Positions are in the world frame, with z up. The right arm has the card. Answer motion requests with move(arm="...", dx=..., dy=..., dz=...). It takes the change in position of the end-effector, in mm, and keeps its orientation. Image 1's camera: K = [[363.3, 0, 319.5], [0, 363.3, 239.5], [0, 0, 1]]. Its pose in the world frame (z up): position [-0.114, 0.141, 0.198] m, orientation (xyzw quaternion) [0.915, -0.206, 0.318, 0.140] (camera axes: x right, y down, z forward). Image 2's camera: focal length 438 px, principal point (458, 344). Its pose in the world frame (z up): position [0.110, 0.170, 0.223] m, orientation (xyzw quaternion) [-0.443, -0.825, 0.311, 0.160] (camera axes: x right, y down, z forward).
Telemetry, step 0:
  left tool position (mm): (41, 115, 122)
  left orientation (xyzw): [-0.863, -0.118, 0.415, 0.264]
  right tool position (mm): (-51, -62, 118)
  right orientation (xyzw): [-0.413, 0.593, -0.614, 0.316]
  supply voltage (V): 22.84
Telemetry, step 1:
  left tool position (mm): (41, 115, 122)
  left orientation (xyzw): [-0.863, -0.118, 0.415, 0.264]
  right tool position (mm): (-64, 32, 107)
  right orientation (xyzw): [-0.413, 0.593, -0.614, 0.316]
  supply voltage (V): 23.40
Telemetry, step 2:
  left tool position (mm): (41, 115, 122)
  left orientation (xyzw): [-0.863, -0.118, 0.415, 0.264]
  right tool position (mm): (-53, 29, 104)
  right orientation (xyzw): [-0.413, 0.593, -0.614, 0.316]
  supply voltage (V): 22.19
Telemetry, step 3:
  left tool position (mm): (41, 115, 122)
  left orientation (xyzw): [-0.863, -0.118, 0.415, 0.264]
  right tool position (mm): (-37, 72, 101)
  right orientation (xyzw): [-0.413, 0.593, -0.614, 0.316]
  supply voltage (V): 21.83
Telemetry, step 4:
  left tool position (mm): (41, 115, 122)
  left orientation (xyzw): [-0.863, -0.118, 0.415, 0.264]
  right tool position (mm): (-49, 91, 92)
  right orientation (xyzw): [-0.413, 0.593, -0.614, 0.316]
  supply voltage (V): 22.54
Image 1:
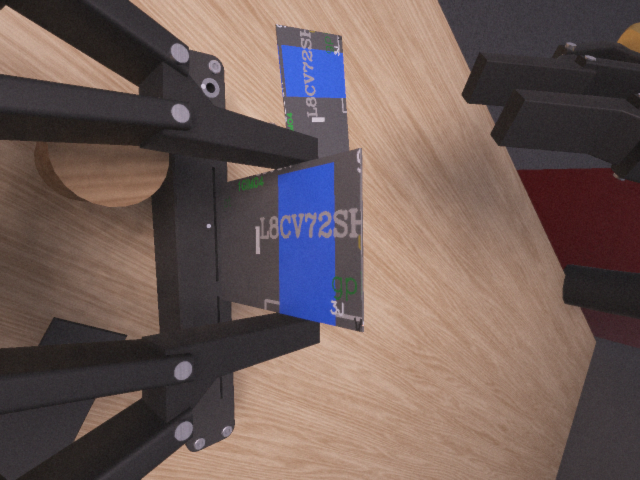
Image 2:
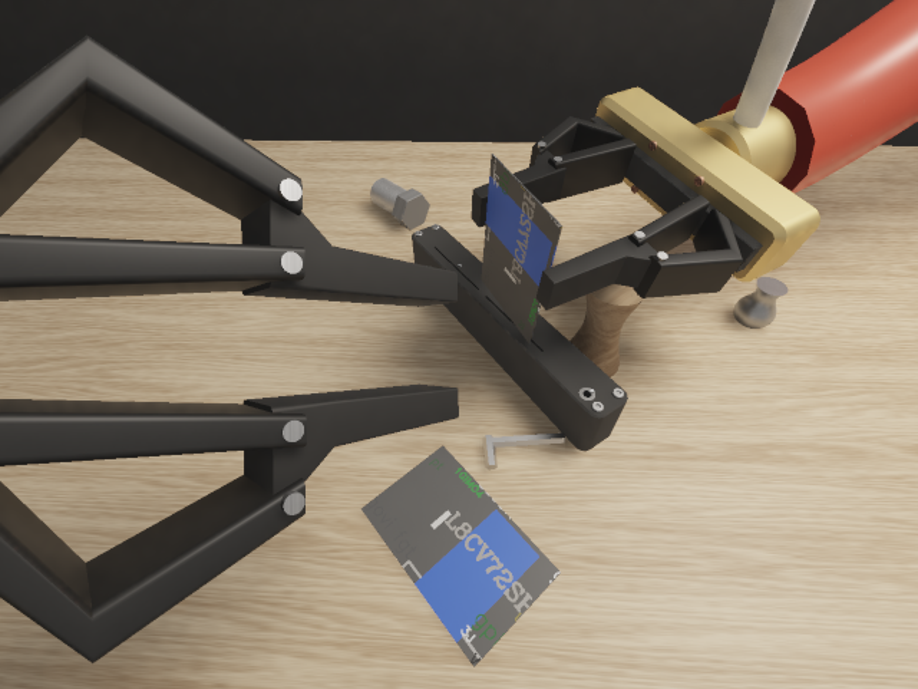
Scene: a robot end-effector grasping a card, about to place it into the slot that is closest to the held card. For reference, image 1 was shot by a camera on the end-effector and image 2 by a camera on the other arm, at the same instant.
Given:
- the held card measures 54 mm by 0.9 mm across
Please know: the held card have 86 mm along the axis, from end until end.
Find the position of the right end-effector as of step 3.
(-37, 72, 101)

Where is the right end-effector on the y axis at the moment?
91 mm

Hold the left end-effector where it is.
move(arm="left", dx=0, dy=0, dz=0)
